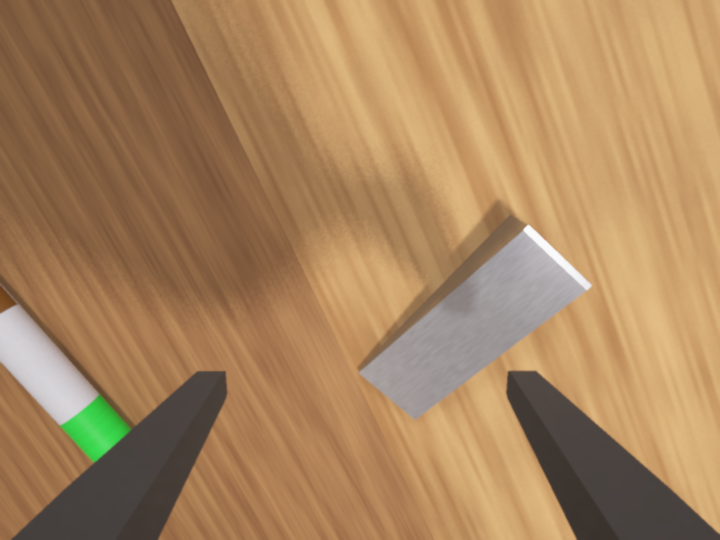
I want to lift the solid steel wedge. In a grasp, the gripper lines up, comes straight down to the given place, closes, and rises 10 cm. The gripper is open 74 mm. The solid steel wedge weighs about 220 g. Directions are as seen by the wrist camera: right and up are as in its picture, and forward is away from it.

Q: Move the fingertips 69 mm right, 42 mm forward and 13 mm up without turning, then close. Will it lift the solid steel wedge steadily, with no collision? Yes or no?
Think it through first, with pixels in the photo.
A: Open fingertips: (459, 319) and (676, 318)
Their height above the table: 9 mm
Way in: a finger hits the solid steel wedge at (461, 313).
Answer: No
